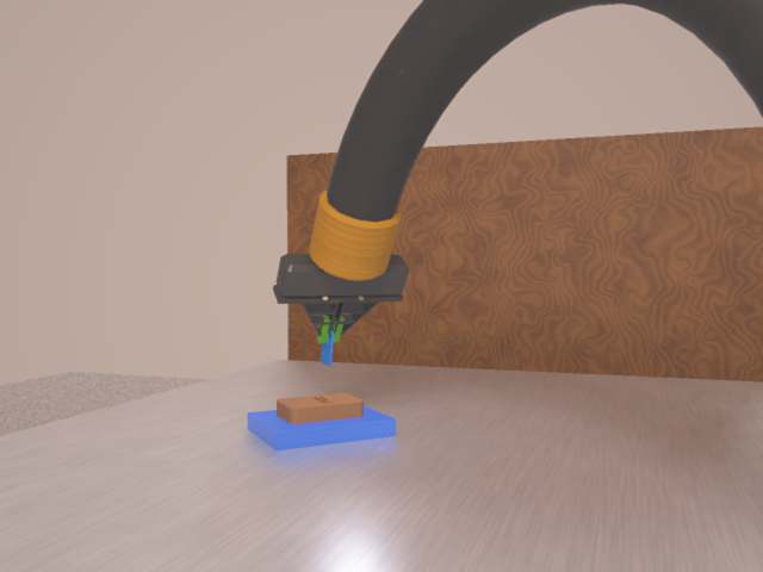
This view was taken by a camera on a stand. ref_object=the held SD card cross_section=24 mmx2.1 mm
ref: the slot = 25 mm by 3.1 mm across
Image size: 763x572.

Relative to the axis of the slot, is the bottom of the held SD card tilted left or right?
Left
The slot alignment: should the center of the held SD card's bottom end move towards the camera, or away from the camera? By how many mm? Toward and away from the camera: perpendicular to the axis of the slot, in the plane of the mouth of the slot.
Unclear from this view: somewhere between 7 mm towards and 18 mm away. I'd look again from closer, or from another side.
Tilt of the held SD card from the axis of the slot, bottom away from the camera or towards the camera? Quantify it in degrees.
Towards, 2°
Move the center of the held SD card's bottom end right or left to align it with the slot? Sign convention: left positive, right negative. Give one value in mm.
+3
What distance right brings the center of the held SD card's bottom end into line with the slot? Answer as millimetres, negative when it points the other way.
-3
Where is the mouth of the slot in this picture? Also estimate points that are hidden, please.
(323, 398)
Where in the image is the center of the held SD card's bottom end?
(326, 364)
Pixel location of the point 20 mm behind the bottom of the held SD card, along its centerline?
(327, 343)
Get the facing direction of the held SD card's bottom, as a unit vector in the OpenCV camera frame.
[-0.07, 1.00, -0.01]
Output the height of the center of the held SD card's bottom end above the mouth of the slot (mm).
33 mm
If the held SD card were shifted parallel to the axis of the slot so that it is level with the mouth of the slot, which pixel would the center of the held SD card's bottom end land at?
(326, 400)
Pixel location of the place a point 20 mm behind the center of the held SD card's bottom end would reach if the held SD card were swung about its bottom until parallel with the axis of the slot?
(325, 343)
